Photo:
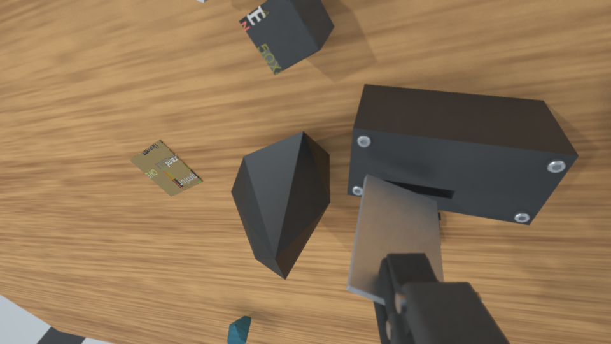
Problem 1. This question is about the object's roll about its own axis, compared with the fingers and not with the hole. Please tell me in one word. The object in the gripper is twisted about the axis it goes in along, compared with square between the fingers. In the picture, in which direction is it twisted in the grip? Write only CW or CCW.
CW

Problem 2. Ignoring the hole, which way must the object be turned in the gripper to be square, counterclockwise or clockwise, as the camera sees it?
It must be turned counterclockwise in the gripper.

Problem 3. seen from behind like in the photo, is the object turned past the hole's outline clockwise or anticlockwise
clockwise

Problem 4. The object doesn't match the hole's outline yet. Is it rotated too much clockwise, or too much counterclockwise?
It's rotated too much clockwise.

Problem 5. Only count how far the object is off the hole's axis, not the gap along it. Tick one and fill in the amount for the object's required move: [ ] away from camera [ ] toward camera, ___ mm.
Away from camera, 7.6 mm

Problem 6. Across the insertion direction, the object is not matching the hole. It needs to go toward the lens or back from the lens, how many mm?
Back from the lens, 7.6 mm.

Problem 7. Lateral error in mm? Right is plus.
-6.2 mm

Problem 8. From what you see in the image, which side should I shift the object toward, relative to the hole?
The right

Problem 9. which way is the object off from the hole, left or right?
left
